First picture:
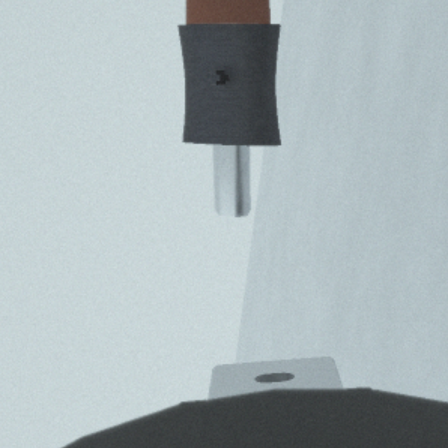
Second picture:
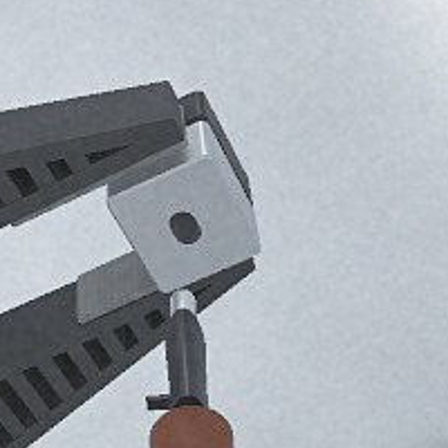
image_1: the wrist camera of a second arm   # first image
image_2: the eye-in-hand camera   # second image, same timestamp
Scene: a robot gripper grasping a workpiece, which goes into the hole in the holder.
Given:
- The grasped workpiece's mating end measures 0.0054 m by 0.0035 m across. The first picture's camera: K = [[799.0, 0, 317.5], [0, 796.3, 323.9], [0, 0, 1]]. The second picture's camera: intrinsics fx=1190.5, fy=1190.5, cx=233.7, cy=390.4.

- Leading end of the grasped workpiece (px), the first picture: [232, 214]
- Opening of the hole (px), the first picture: [274, 377]
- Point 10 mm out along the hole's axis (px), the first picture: [269, 315]
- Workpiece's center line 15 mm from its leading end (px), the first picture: [230, 108]
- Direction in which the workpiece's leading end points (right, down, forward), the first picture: [-0.01, 0.95, 0.30]
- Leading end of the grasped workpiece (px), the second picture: [182, 302]
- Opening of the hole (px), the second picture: [185, 228]
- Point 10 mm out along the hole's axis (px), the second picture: [188, 263]
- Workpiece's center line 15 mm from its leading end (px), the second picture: [187, 377]
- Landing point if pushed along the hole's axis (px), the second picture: [174, 205]
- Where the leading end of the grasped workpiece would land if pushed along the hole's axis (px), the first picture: [246, 379]

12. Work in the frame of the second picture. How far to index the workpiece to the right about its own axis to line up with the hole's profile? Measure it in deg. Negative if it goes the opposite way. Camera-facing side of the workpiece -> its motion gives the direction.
-22

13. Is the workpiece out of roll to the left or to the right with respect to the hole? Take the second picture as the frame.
Right

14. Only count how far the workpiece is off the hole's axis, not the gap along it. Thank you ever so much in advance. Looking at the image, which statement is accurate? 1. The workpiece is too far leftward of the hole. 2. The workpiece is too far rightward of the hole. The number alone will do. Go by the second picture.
1

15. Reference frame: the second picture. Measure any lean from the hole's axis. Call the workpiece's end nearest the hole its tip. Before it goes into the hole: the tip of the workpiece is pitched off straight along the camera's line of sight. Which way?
Toward the lens

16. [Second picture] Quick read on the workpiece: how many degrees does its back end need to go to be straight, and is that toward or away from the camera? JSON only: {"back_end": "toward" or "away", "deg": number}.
{"back_end": "toward", "deg": 4}

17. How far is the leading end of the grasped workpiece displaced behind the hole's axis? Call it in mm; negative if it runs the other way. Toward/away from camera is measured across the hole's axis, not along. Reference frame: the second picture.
-4.1

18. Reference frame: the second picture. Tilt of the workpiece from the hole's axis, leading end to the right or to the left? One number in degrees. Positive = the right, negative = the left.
1
